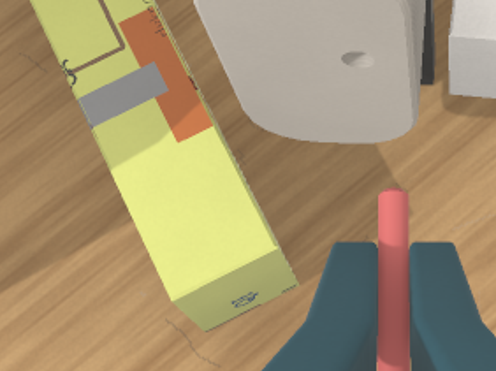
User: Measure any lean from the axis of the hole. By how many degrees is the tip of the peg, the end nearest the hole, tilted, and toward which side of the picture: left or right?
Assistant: 4° to the left
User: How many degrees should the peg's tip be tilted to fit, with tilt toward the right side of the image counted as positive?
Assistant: 4°
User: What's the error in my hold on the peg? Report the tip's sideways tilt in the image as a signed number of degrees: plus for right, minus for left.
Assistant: -4°
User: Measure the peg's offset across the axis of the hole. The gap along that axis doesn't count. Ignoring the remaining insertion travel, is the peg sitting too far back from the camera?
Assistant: No.
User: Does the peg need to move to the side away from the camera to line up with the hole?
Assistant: Yes
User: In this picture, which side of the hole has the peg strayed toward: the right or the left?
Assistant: It has strayed toward the right.
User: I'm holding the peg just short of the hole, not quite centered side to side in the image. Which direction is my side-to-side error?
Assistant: Rightward.
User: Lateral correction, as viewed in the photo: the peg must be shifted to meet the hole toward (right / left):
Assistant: Left
